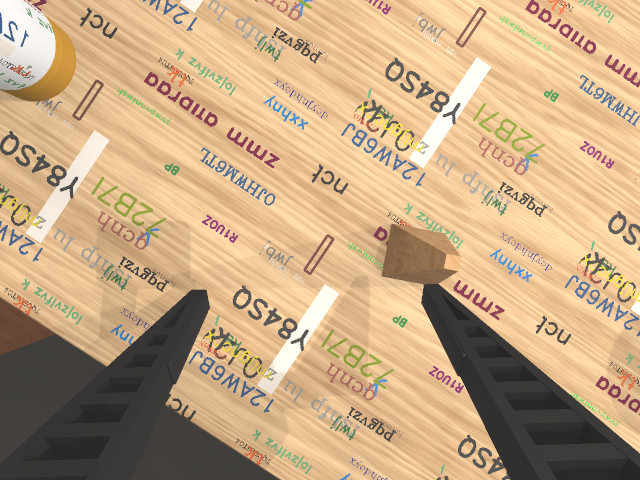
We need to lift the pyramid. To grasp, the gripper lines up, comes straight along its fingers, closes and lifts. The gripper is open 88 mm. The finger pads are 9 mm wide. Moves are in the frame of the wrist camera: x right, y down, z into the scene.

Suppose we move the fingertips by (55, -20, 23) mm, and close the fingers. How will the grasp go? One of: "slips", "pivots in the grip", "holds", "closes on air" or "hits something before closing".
holds
